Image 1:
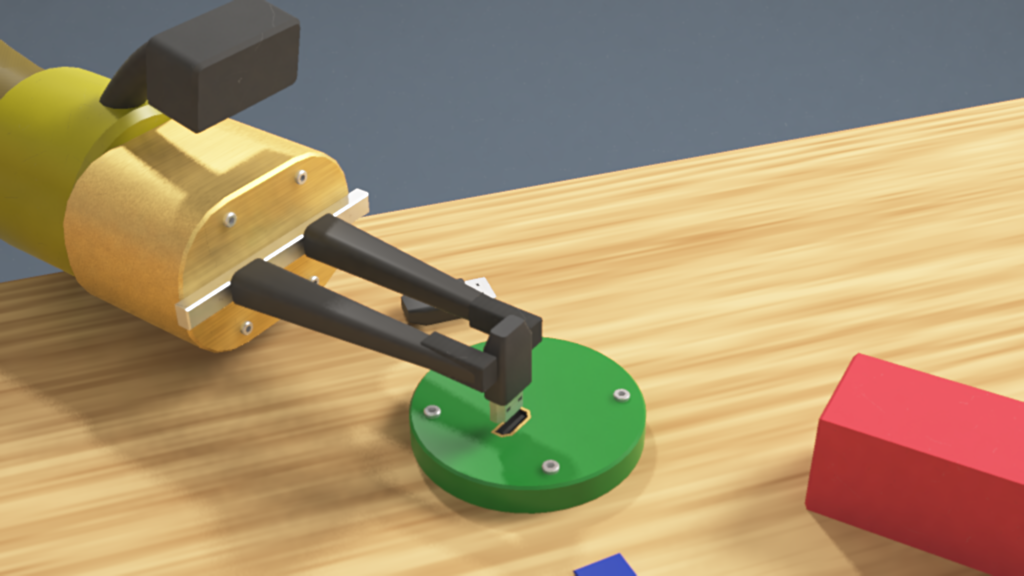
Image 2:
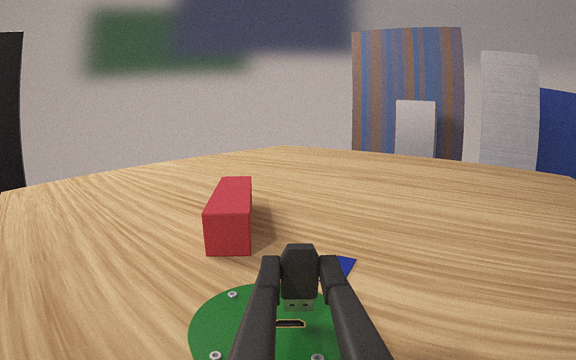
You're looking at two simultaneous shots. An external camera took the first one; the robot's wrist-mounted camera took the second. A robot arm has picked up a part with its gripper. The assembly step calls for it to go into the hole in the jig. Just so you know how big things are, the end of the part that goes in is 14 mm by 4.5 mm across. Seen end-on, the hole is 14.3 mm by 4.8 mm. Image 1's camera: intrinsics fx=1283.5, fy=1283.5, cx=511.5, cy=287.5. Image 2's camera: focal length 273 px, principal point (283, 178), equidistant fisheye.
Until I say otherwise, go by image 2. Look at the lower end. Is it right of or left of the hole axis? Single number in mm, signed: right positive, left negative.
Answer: 4
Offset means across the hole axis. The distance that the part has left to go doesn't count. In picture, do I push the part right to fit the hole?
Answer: No
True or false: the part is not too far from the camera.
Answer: False
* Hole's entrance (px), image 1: (513, 422)
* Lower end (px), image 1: (508, 411)
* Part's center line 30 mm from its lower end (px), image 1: (507, 336)
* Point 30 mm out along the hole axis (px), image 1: (512, 349)
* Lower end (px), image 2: (298, 309)
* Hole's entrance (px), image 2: (289, 323)
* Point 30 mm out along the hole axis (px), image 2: (289, 272)
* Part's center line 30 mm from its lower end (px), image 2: (300, 254)
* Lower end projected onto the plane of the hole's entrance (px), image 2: (297, 321)
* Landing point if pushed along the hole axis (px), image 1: (508, 431)
